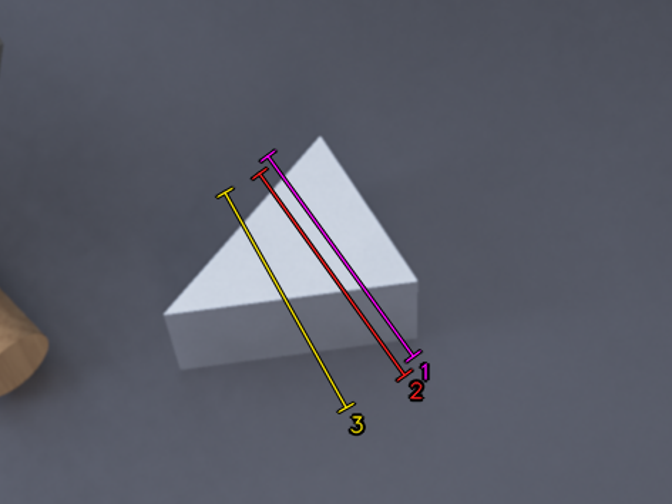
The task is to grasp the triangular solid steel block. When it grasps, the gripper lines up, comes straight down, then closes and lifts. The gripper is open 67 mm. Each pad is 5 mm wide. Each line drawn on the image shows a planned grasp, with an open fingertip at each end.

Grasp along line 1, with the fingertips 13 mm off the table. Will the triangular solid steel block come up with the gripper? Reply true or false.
true
